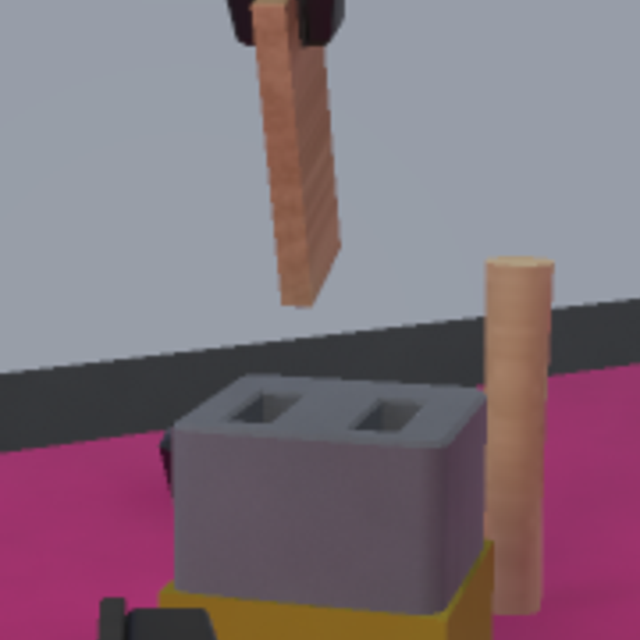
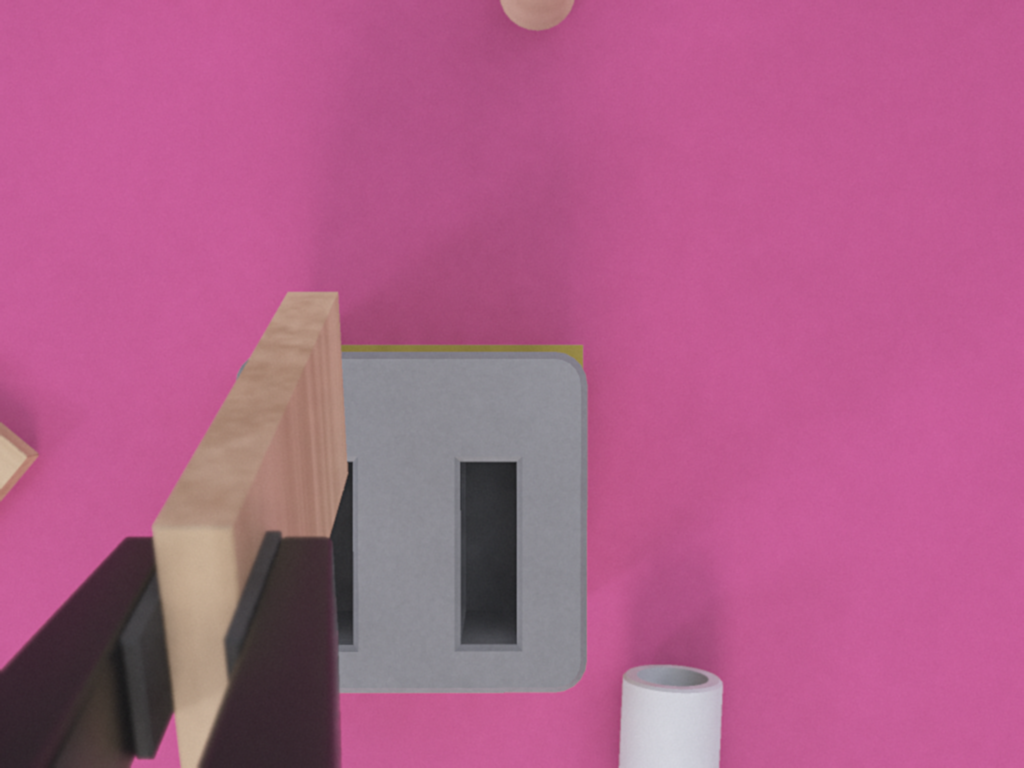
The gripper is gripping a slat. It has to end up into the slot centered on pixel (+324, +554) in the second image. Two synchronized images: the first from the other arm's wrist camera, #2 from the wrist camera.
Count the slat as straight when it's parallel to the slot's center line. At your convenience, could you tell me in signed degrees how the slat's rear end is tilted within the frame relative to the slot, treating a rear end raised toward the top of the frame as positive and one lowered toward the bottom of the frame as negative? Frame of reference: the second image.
-20°
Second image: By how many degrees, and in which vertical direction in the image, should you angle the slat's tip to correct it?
20° down
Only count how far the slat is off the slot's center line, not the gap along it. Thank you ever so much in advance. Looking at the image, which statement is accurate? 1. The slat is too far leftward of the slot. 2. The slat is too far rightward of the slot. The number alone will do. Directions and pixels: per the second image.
2
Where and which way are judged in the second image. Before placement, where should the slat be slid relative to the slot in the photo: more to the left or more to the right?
It should be slid more to the left.
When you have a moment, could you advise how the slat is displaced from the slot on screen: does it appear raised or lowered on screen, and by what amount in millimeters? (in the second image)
Raised, 21.9 mm
